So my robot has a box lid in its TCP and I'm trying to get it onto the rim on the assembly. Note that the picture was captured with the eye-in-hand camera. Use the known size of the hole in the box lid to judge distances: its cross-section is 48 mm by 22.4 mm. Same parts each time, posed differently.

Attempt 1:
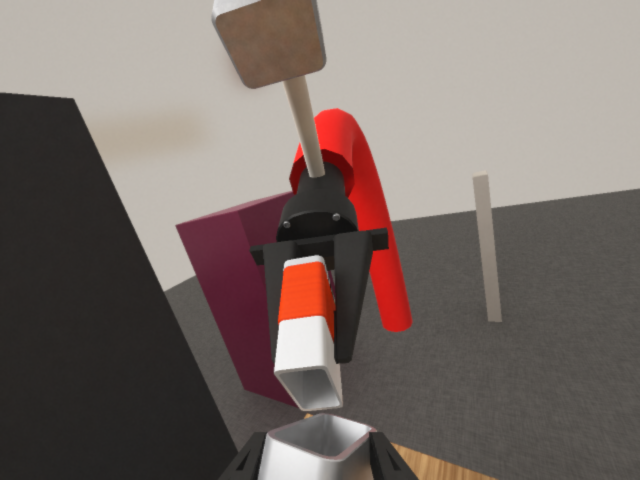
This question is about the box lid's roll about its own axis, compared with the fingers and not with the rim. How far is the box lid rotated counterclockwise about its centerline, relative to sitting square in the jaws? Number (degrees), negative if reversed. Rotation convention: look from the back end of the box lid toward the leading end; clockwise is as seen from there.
+25
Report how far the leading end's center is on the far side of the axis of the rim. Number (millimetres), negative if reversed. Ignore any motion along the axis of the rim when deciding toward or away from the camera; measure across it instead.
-0.8
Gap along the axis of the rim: 14.1 mm

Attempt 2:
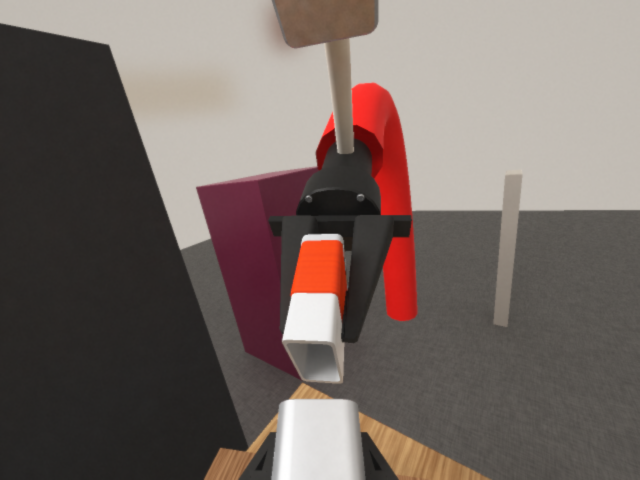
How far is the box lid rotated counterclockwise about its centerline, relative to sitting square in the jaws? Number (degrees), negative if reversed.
0
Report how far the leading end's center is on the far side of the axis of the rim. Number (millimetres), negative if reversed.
+5.9
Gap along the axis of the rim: 19.8 mm

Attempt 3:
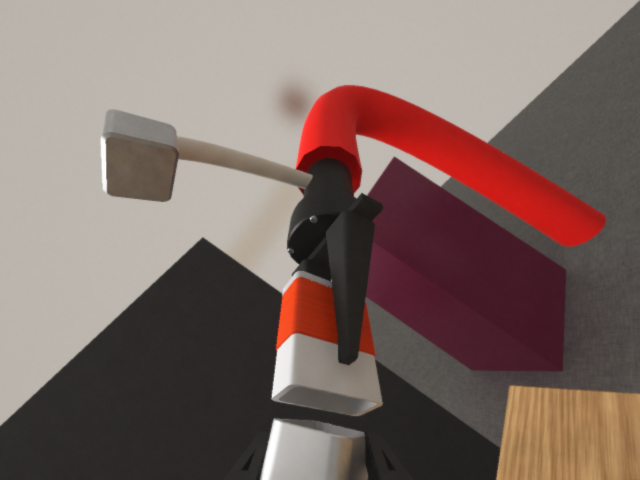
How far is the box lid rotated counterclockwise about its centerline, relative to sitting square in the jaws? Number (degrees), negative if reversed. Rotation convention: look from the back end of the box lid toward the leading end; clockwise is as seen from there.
+17
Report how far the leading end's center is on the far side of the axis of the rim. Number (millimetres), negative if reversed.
-5.3
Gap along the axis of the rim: 10.3 mm

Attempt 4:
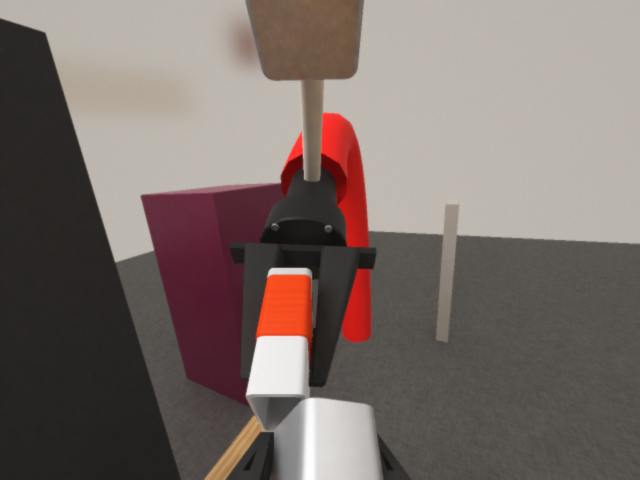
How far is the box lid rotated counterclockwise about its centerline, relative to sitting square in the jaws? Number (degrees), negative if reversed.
-21
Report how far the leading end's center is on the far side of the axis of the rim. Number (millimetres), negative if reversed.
+1.1
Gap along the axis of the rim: 1.8 mm

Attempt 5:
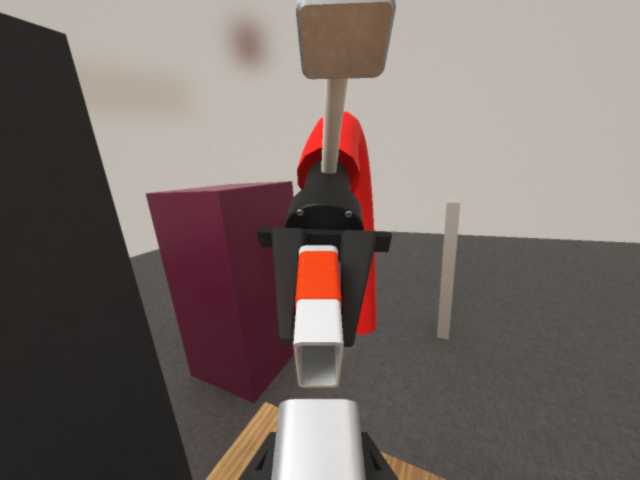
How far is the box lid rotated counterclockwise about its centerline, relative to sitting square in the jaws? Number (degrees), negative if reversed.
0
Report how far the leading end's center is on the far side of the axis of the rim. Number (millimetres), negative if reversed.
0.0
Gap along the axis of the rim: 21.4 mm

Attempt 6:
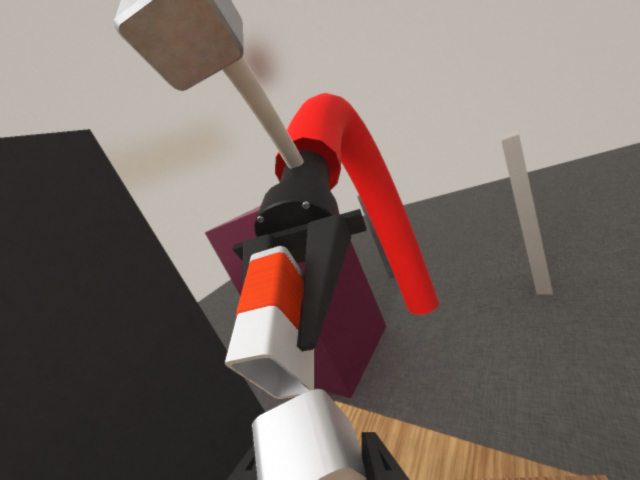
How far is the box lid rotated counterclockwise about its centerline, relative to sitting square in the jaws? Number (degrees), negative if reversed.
+19
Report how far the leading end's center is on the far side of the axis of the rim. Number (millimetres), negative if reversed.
+1.9
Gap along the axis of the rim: 15.1 mm

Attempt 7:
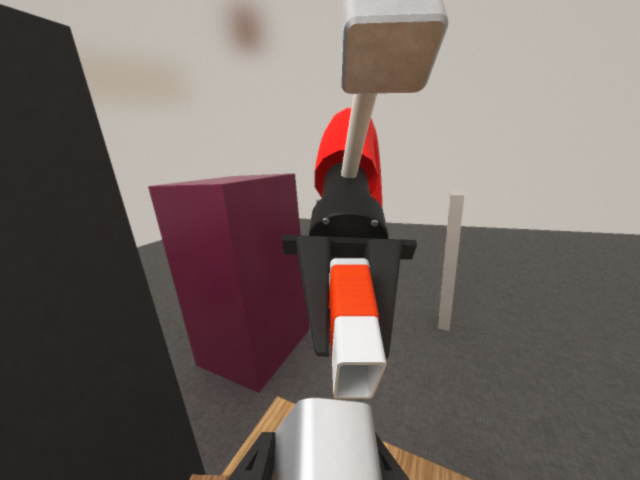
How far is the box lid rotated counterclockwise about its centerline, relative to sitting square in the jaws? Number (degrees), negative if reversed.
-18
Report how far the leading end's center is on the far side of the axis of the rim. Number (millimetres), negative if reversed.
-10.0
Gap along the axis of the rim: 17.7 mm

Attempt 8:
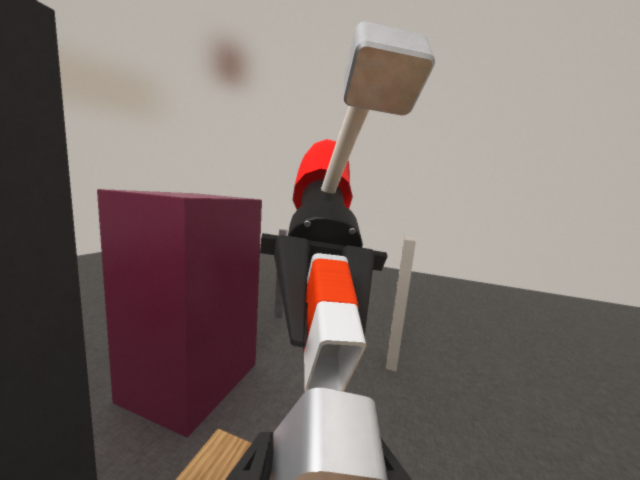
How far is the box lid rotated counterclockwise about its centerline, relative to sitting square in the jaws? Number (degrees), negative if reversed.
-22
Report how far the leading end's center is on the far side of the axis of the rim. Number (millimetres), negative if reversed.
-1.5
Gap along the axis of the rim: 21.1 mm
